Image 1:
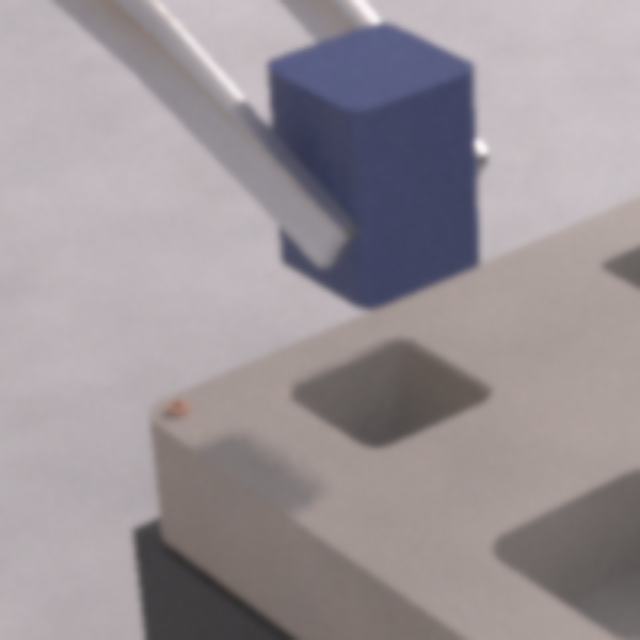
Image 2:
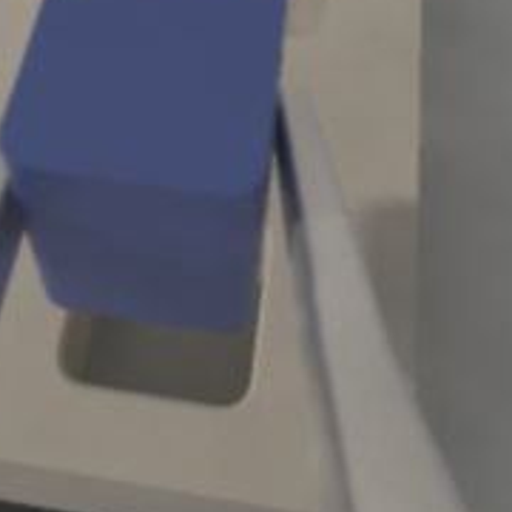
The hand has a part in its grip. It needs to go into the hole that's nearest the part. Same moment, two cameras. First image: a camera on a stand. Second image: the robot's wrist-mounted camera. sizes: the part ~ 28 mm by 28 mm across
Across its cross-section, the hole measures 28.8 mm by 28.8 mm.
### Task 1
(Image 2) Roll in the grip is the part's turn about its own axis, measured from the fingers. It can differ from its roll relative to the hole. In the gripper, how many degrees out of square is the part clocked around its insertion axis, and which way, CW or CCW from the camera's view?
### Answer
8.8° CW
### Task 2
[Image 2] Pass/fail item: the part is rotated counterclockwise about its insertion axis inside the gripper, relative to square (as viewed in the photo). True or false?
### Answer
False
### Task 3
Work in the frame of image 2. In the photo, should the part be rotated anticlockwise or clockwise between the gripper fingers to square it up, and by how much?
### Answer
It should be rotated 8.8° anticlockwise between the fingers.
